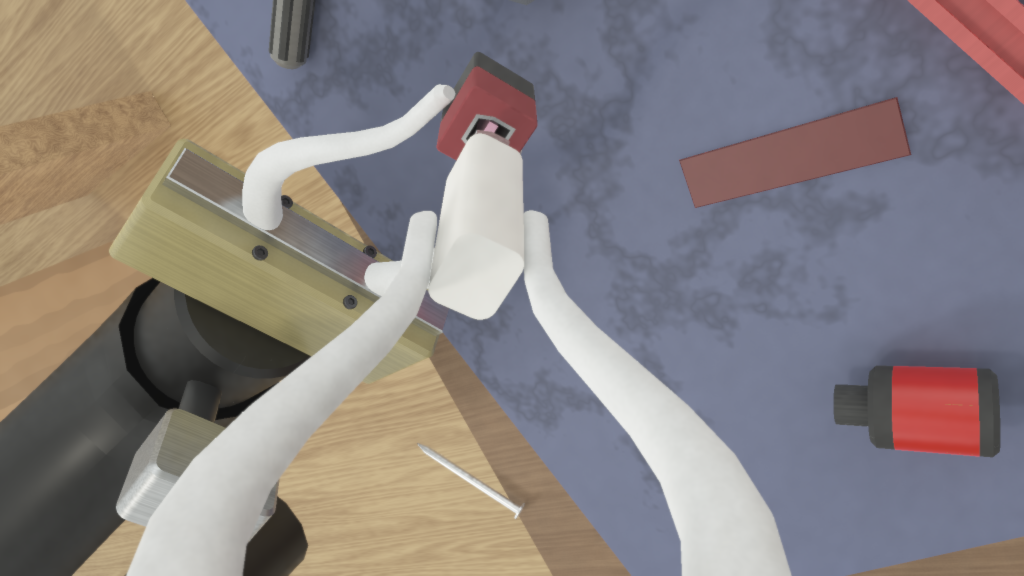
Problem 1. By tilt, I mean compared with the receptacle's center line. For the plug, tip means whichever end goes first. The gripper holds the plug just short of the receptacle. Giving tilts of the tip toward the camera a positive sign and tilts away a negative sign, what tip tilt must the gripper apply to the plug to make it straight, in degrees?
+2°
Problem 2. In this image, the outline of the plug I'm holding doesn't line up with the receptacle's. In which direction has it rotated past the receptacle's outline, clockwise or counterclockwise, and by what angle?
Counterclockwise, 3°.
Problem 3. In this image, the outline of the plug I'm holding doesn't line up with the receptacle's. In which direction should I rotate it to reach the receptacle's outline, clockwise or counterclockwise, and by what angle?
Clockwise, 3°.
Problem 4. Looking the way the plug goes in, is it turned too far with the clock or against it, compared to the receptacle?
Against it
